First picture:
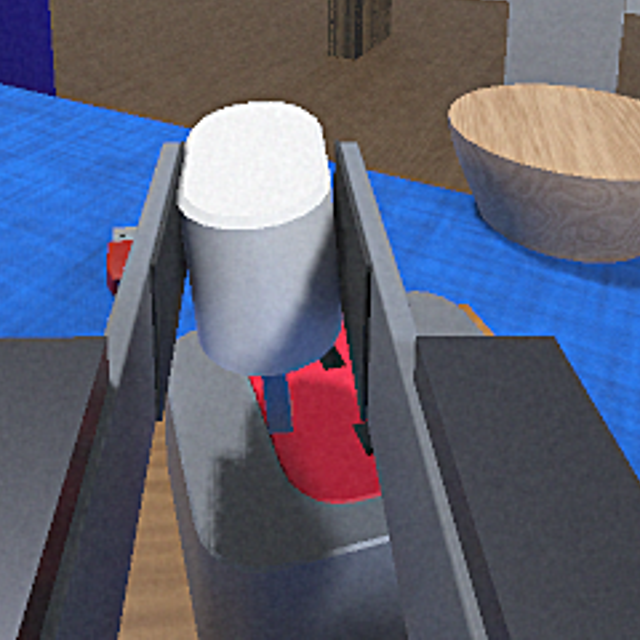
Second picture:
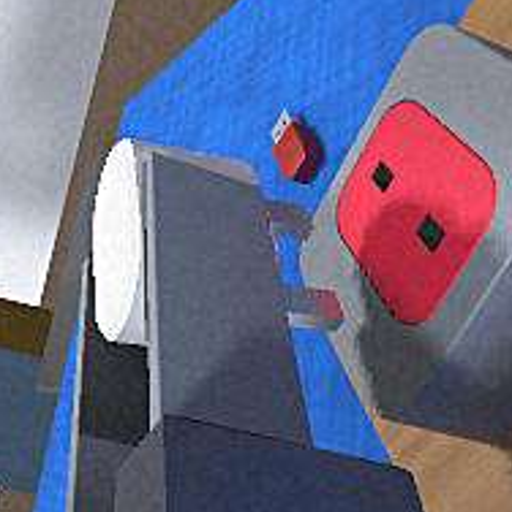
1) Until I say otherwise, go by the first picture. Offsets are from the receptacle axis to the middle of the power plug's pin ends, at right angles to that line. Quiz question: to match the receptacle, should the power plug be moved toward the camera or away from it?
Away from it
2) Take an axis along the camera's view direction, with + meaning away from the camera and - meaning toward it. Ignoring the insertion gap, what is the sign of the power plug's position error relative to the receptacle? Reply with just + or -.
-
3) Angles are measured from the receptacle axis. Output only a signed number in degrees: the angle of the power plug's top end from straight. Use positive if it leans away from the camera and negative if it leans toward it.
-4
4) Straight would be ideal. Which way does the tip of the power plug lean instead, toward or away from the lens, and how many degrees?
Away from the lens, 4°
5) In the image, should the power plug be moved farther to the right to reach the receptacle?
Yes
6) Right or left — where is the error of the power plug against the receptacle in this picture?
Left
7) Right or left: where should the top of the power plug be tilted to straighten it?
right
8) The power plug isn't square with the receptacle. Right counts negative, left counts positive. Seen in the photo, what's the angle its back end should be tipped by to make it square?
-6°
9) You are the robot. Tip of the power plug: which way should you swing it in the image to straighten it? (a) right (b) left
b
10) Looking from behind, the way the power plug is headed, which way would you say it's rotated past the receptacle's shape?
Clockwise.
